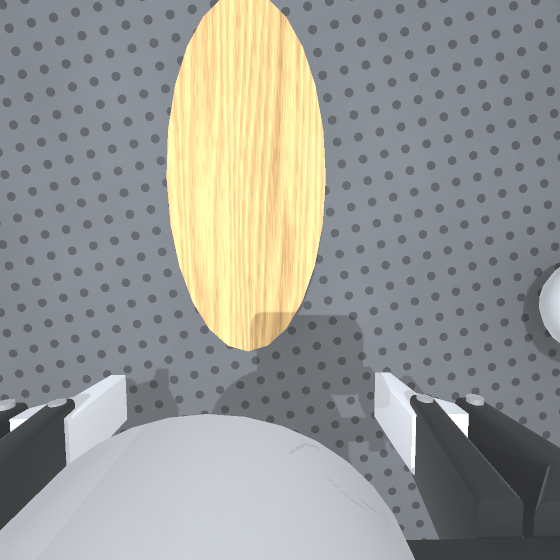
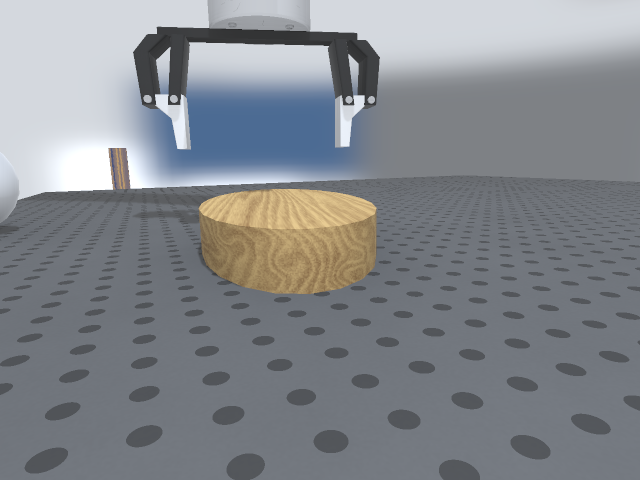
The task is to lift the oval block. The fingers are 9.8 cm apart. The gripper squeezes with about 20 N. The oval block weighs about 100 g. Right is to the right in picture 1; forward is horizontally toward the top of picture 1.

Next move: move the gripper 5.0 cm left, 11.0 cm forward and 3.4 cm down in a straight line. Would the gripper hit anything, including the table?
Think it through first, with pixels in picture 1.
Path of the gripper's tip: (251, 396) to (152, 144)
Height above the table: 4.5 cm to 1.1 cm
After 9.8 cm, a finger hits the oval block at (275, 209).
Answer: Yes.
